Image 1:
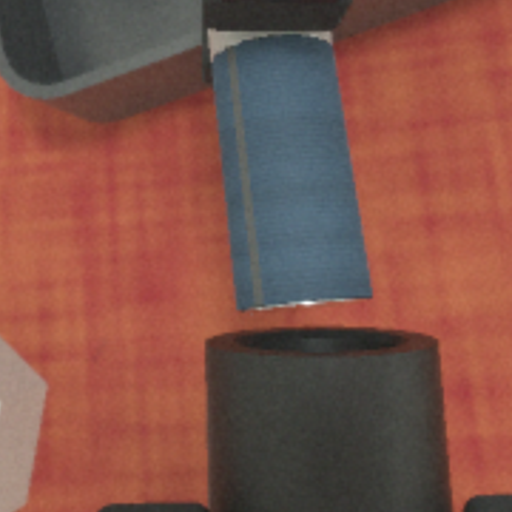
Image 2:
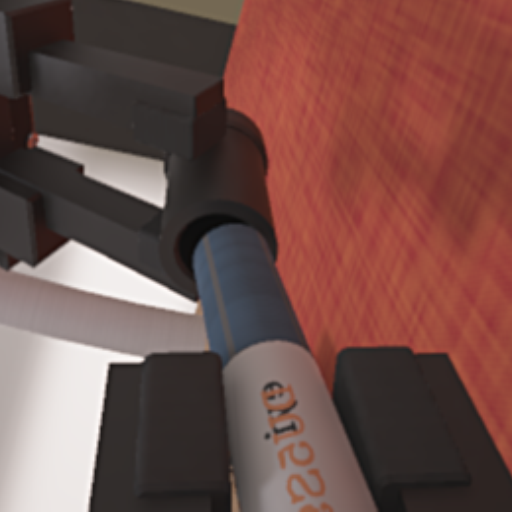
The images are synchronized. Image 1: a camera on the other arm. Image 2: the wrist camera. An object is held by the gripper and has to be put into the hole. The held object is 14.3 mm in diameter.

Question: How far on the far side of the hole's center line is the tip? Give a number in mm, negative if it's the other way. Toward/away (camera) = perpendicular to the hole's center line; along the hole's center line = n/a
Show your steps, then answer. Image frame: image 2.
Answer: Image 2: tip at [231, 257], hole at [218, 250]
Image 1: tip at [304, 307], hole at [319, 339]
Let g be the gap along the axis, d the offset away from image 2's camera, and s the offset to the right in image 2
s ≈ 2.4 mm
In image 2 it looks 1.1 mm out along the axis: 0.63 g + 0.78 d - 0.01 s = 1.1
In image 1 it looks 3.2 mm out along the axis: 0.99 g + 0.02 d + 0.12 s = 3.2
Solving: g = 3.0 mm, d = -1.0 mm
Answer: -1.0
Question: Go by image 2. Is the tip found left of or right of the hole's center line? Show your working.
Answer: Tip at [231, 257], hole at [218, 250]
Gap along the axis ≈ 2.9 mm
Pushed straight in, it lands at [230, 246]
Its miss has a component of 12.3 px right
Scale that way ≈ 5.2 px/mm
Offset = 12.3 / 5.2 = 2.4 mm
Answer: Right
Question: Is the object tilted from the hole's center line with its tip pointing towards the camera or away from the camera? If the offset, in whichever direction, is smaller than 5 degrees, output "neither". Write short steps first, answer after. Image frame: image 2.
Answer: Tip at [231, 257]
30 mm back along its center line: [272, 397]
If it were straight, that would be at [241, 411]
The difference has a component of 10.2 px towards the camera
At about 5.56 px/mm, that's 10.2 / 5.56 = 1.8 mm
Its rear end leans asin(1.8 / 30) = 3° that way, so its tip points away from the camera
Answer: neither
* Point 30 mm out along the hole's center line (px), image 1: [304, 49]
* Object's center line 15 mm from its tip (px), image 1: [286, 166]
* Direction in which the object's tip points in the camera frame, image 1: [0.09, 0.93, -0.35]
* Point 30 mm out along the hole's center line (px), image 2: [223, 396]
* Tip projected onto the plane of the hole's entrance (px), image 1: [306, 336]
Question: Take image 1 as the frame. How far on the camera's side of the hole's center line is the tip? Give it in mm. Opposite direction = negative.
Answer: -2.2
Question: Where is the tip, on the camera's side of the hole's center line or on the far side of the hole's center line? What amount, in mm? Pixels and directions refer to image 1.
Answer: 2.2 mm to the far side
